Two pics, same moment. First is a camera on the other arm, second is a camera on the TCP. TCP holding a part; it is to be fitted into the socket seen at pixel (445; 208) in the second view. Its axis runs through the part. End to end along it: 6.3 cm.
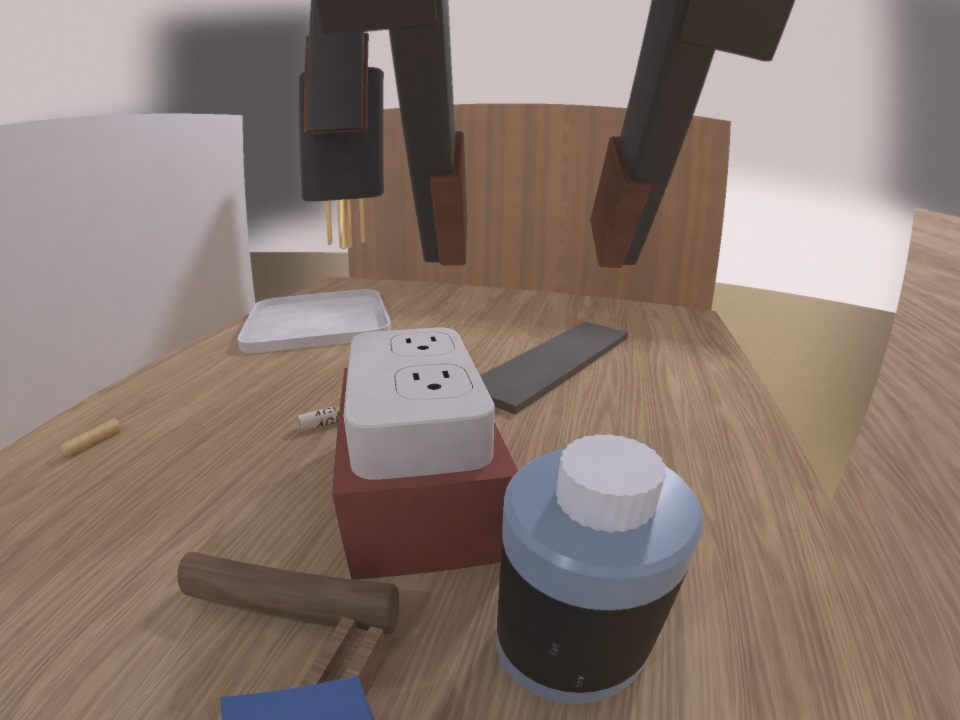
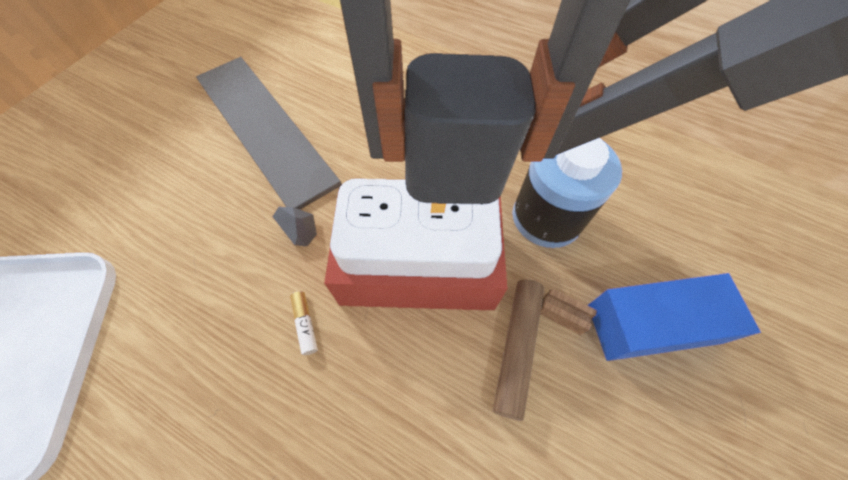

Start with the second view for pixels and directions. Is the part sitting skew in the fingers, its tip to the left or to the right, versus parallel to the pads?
left

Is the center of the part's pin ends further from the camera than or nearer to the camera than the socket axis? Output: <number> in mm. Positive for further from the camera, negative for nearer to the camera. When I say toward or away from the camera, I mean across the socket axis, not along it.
-31.3

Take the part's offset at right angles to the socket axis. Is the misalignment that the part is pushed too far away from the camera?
No

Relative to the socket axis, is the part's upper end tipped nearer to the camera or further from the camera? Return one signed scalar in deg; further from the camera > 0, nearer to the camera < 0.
0.0

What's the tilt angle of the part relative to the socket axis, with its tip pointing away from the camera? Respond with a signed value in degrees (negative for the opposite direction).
0.0

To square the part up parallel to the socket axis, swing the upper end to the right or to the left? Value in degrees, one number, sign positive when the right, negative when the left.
-2.5

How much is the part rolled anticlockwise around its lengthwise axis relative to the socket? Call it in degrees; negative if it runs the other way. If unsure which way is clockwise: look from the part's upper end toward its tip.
1.8
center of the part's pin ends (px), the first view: (346, 244)
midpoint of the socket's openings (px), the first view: (432, 380)
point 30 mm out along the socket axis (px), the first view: (430, 310)
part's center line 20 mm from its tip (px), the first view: (343, 191)
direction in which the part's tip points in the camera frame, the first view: [-0.02, 0.90, 0.43]
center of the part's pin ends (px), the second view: (448, 200)
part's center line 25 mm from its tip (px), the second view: (455, 165)
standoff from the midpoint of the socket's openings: 57.5 mm
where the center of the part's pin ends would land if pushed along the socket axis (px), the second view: (442, 254)
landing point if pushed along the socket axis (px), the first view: (357, 384)
